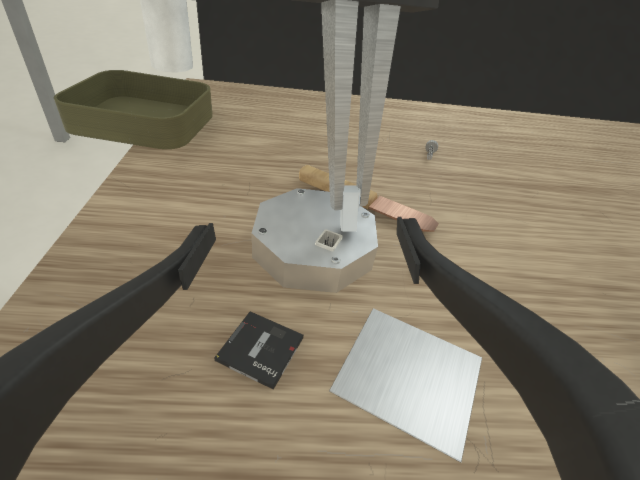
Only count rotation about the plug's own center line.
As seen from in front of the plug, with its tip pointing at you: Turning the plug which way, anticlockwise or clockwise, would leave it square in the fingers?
clockwise
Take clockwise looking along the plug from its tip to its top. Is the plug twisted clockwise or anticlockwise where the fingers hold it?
anticlockwise
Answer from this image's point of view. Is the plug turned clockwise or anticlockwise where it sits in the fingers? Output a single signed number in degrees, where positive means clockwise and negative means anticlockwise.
25
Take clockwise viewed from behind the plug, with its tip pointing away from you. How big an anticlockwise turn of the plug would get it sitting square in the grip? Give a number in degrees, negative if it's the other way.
25
